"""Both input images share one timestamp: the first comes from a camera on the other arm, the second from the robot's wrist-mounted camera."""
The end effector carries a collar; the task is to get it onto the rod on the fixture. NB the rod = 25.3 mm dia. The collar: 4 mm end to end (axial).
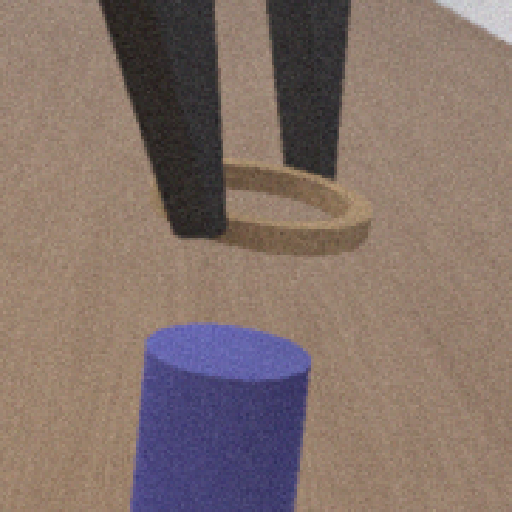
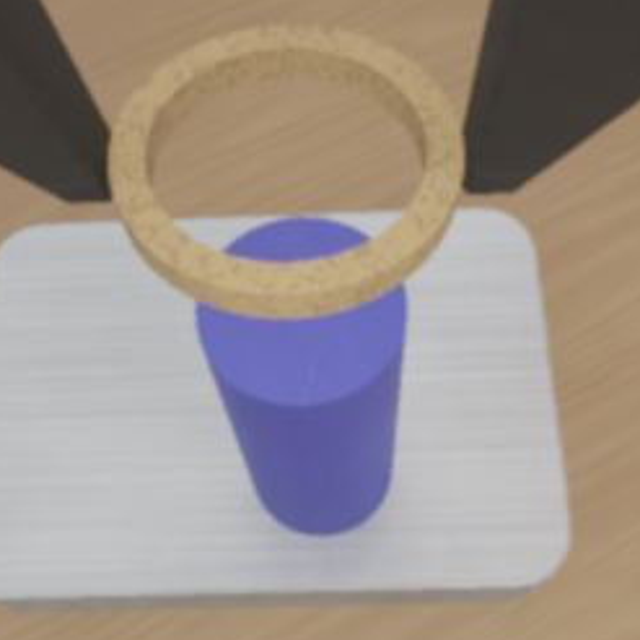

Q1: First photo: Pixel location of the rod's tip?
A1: (228, 350)

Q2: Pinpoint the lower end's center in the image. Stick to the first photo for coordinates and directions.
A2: (257, 216)

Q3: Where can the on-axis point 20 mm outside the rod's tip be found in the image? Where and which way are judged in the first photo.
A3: (241, 223)

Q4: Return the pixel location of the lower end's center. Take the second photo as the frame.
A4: (287, 176)

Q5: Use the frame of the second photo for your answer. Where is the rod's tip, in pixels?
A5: (301, 306)

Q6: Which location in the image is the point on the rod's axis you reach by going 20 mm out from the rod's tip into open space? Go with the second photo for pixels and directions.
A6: (288, 207)

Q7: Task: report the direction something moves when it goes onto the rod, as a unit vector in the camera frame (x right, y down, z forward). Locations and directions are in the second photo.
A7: [0.05, 0.40, 0.91]

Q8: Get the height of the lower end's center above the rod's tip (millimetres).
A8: 21.5

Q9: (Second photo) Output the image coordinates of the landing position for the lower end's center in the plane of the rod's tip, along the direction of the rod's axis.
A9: (301, 287)

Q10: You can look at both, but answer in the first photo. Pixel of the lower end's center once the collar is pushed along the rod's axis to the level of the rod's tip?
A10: (242, 354)

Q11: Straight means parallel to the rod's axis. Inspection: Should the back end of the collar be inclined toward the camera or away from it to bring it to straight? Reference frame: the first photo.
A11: The back end should be inclined 3.7° away from the camera.

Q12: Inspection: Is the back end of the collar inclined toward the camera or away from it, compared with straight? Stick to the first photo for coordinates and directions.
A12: The back end is inclined 3.7° toward the camera.

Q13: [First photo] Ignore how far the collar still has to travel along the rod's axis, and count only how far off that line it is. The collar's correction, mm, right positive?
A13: -2.3 mm

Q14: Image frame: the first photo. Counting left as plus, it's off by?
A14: -2.3 mm

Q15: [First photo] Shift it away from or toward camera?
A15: Away

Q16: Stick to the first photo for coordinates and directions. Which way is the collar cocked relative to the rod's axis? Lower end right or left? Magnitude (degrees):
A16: 3.5° left

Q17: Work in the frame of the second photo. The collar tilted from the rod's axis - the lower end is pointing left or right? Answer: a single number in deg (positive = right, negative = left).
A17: -2.5
